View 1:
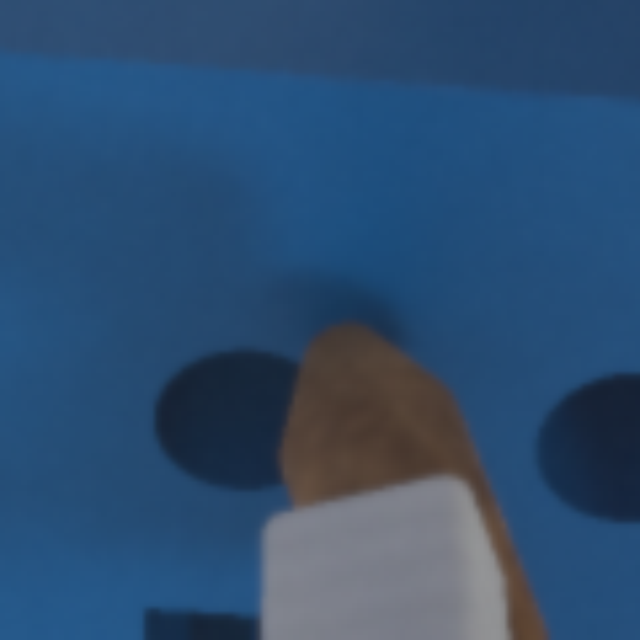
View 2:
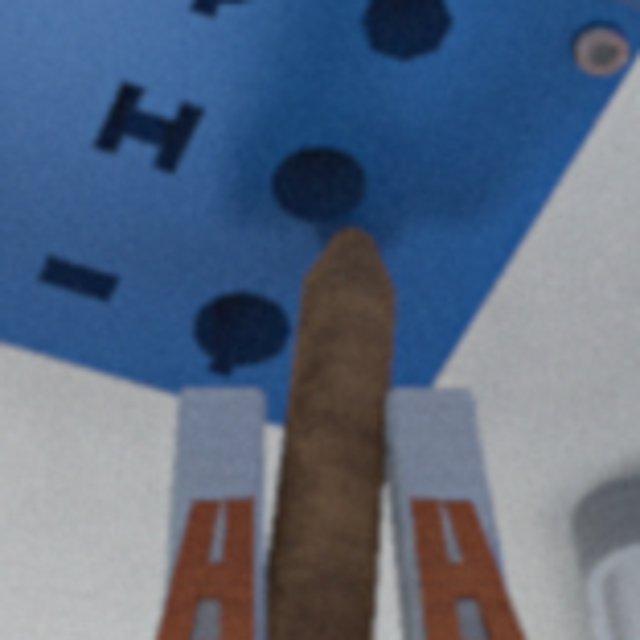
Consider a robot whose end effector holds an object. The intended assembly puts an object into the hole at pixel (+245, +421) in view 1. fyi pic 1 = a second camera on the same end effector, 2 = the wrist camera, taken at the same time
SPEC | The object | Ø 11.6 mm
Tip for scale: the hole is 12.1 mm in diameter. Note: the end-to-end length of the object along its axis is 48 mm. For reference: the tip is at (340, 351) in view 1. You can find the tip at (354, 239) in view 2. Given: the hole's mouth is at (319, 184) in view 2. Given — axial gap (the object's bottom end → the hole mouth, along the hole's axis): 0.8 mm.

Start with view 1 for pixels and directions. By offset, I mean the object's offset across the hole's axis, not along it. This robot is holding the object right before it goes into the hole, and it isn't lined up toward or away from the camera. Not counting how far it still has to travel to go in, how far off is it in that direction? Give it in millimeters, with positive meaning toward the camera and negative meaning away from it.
+6.8 mm
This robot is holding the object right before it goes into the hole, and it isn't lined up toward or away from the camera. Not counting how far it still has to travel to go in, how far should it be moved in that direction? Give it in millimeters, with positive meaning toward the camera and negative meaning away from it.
-6.8 mm
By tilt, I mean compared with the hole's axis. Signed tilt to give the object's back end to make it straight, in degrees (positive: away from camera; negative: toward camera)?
-4.0°
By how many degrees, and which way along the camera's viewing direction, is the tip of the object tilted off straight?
4.0° toward the camera
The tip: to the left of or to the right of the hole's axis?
Right
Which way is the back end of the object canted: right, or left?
It's canted right.
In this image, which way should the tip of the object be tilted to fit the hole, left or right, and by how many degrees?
Right, 15.3 degrees
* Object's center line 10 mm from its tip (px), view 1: (384, 478)
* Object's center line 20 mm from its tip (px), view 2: (338, 397)
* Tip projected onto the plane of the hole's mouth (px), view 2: (353, 234)
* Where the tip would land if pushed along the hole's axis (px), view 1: (340, 342)
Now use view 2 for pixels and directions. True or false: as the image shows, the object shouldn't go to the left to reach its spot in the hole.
False
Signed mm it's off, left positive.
-3.9 mm
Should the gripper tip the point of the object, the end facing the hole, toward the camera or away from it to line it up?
Away from it
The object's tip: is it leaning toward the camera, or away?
toward
